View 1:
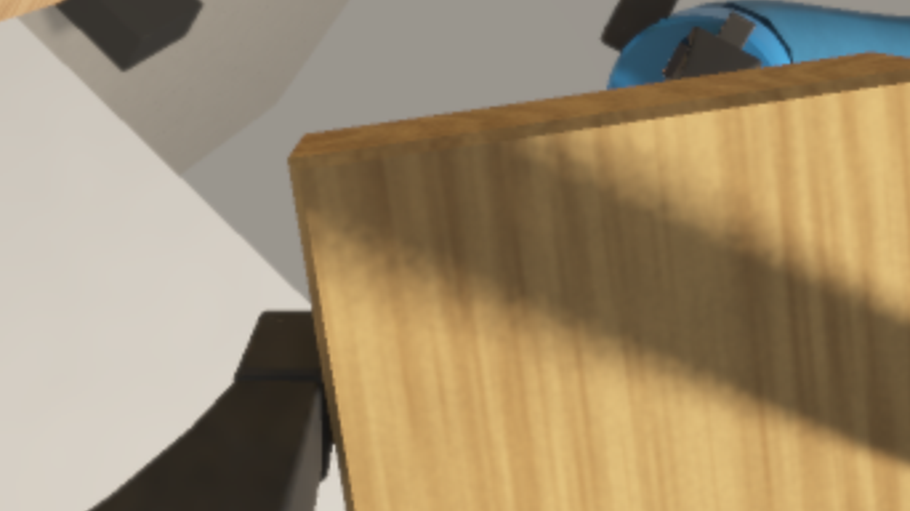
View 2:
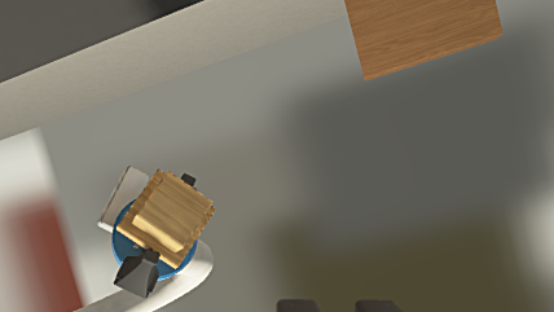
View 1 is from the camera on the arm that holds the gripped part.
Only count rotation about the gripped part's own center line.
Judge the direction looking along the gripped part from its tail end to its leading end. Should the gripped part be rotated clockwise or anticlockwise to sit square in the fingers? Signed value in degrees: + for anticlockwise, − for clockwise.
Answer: -8.7
